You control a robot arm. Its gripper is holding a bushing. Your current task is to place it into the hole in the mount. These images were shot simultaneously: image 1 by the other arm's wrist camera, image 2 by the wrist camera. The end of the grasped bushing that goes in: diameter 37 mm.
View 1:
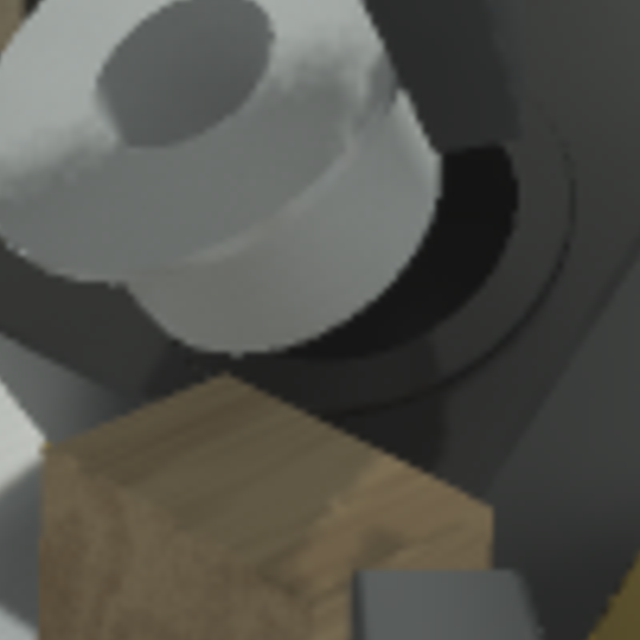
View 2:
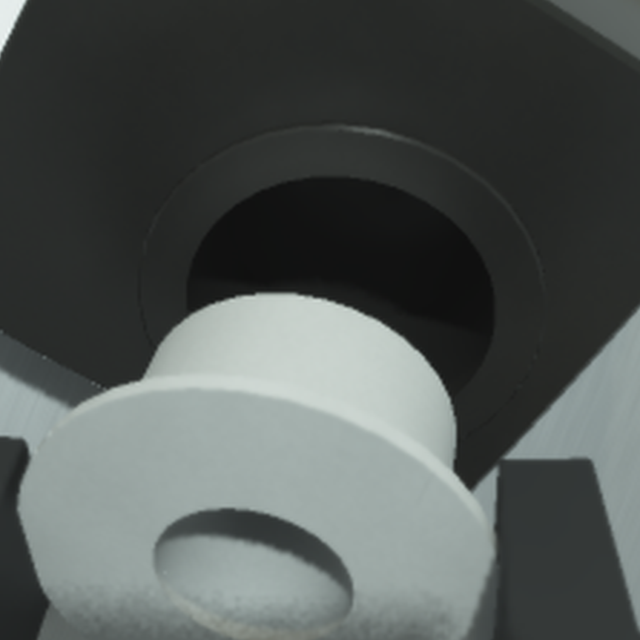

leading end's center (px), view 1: (281, 209)
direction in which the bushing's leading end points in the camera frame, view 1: [0.44, 0.65, 0.62]
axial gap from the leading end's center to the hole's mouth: 0.0128 m
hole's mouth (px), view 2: (339, 313)
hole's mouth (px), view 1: (357, 221)
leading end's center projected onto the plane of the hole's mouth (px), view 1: (320, 276)
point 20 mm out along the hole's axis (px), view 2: (323, 419)
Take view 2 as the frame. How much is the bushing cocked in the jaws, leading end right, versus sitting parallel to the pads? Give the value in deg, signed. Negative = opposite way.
+4
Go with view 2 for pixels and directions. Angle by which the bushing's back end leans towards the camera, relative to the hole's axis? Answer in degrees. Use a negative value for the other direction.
-1
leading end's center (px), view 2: (297, 425)
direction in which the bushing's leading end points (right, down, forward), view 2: [0.10, -0.44, 0.89]
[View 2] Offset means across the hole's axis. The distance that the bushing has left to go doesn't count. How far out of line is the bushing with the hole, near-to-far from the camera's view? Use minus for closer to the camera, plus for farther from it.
+7.7 mm
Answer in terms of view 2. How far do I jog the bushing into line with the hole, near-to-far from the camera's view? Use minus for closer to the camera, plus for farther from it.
-7.7 mm
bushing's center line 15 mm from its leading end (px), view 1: (223, 125)
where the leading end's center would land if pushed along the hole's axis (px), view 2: (309, 359)
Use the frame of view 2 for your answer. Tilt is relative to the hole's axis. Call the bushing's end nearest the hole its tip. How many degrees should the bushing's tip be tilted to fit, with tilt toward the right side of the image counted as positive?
-4°
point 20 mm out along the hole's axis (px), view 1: (299, 112)
